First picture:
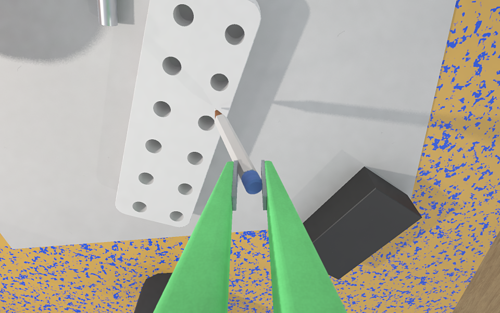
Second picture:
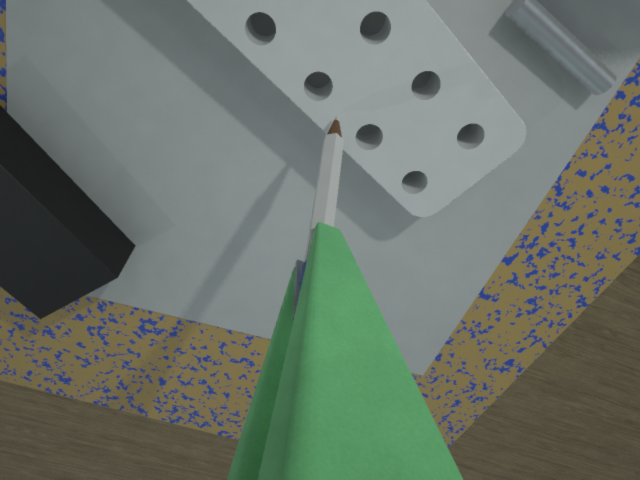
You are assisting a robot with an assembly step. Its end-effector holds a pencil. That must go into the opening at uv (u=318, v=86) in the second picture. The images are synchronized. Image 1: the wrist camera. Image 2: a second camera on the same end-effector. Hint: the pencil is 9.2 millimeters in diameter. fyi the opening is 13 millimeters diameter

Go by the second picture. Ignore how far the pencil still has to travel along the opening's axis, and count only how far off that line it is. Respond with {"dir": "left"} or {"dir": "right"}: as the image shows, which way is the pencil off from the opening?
{"dir": "right"}

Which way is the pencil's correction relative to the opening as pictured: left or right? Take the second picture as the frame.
Left

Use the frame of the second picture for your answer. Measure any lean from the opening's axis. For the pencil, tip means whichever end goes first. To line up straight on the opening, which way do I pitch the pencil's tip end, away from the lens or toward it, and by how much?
Away from the lens, 15°

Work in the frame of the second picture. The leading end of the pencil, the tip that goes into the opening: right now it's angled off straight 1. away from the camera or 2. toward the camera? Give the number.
2

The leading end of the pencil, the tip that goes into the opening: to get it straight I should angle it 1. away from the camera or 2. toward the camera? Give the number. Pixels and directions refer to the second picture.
1

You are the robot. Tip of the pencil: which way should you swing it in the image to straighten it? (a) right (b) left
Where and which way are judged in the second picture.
b

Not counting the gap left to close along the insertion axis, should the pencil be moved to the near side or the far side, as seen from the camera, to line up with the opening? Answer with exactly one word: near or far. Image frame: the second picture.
near
